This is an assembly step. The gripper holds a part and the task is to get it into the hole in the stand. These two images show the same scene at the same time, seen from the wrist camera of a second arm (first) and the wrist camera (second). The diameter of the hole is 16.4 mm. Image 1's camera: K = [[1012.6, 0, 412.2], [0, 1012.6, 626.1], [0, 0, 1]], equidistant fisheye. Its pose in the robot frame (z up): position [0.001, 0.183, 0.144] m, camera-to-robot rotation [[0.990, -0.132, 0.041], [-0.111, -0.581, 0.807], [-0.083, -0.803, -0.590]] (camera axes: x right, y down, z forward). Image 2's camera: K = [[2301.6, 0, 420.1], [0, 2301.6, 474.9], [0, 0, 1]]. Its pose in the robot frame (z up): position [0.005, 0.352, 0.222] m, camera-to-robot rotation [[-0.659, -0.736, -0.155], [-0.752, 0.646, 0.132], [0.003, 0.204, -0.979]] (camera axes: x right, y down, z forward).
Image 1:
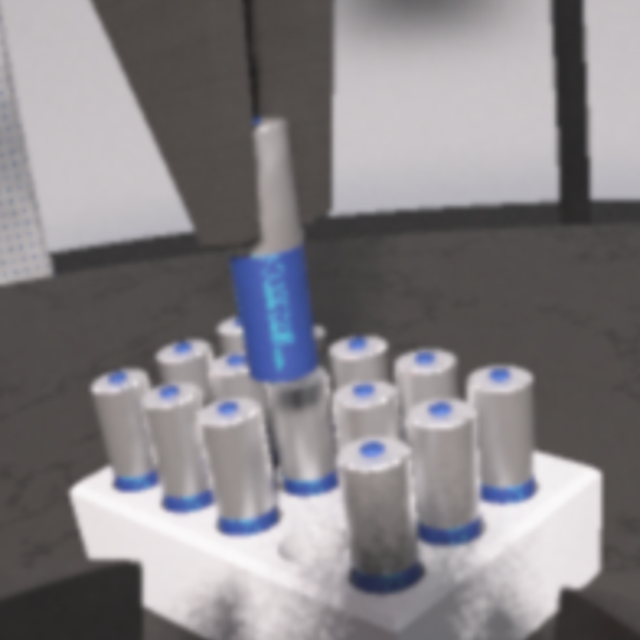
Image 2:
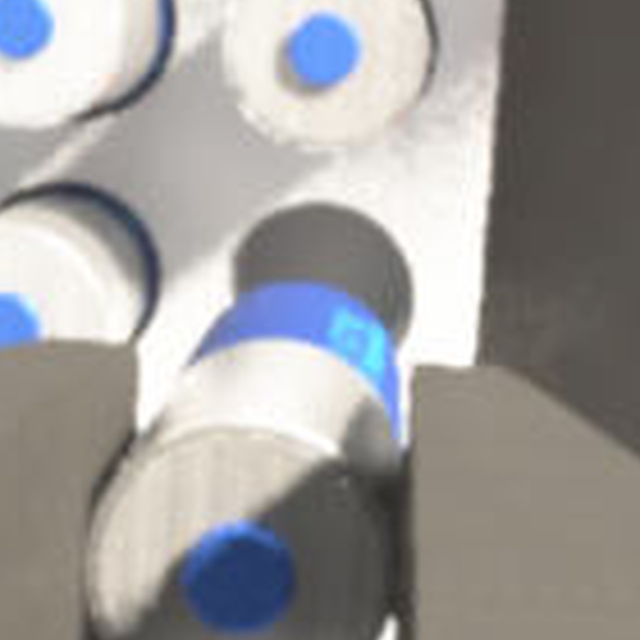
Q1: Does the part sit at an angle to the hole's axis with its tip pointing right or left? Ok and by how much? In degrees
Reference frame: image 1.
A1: 0°
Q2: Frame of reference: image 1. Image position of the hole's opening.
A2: [313, 544]
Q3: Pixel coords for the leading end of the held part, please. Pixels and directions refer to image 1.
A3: [283, 370]
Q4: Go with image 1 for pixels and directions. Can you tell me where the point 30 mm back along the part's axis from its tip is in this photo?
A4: [262, 227]
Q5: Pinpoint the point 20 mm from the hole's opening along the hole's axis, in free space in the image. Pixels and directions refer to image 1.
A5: [300, 463]
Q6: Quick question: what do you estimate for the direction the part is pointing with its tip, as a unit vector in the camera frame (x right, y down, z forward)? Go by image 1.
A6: [0.08, 0.80, 0.59]
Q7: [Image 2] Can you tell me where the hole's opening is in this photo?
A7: [319, 298]
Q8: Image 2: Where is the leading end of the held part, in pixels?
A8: [295, 388]
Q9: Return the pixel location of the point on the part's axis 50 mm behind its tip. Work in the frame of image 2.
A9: [240, 574]
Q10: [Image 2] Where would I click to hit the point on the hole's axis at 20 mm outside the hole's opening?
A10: [308, 333]
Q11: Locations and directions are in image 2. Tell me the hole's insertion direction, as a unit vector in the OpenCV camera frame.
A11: [0.00, -0.20, 0.98]
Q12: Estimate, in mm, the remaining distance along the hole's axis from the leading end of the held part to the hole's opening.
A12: 41.1 mm
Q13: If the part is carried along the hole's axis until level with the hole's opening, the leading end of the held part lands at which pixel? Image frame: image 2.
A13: [320, 306]
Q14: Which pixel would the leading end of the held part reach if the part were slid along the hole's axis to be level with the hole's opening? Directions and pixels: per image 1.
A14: [310, 543]
